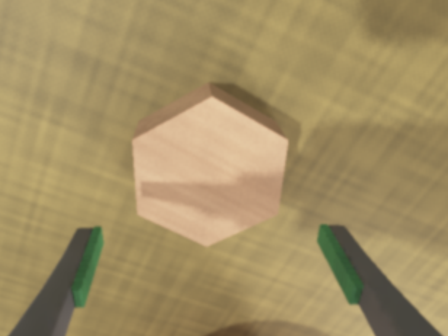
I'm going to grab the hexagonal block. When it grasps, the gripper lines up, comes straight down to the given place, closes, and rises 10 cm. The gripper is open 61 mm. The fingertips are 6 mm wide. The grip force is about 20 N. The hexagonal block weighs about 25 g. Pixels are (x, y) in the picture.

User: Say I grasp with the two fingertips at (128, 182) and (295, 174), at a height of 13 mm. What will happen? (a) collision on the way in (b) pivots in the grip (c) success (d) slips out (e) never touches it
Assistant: c
